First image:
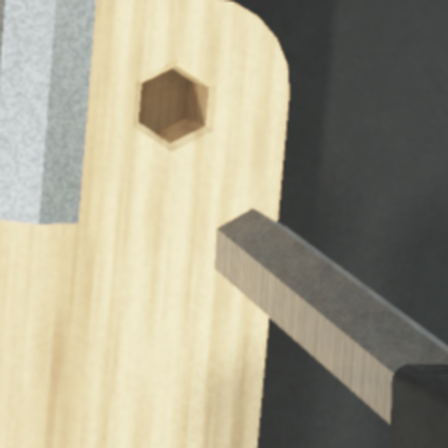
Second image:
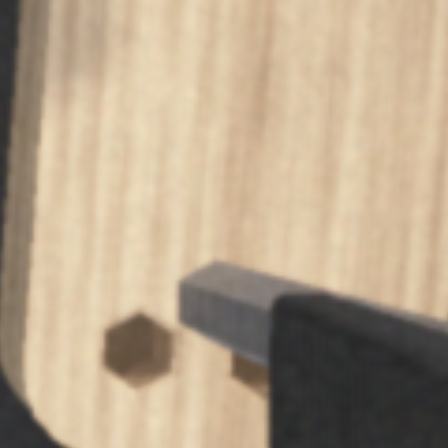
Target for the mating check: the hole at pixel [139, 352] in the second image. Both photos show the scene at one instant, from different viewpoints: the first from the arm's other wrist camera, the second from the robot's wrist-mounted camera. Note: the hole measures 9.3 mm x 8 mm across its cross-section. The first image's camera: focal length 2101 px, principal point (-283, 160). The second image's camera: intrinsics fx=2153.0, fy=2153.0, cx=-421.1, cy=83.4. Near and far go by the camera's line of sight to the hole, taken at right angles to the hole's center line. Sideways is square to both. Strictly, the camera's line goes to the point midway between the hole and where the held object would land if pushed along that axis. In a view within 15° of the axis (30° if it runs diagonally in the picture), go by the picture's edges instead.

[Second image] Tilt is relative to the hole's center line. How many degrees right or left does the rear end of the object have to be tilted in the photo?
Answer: 2° right.
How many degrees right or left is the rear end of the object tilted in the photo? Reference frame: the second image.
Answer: 2° left.
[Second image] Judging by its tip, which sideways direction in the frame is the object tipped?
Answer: Right
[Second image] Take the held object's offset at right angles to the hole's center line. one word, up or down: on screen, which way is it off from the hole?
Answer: up
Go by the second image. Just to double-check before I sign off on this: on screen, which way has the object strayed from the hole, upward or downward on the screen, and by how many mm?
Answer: Upward, 11.6 mm
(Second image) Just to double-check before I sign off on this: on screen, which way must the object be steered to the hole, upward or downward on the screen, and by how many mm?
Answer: Downward, 11.6 mm
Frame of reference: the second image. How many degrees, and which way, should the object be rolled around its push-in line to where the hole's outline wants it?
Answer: 3° clockwise.
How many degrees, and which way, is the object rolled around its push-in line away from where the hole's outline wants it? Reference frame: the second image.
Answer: 3° counterclockwise.
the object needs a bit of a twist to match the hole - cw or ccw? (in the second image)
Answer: cw
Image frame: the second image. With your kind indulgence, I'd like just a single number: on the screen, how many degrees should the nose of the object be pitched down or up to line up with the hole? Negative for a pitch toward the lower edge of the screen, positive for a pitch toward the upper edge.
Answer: +5°
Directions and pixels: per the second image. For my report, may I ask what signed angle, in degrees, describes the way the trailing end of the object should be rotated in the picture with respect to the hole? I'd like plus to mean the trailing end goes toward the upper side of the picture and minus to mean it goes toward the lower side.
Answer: -5°
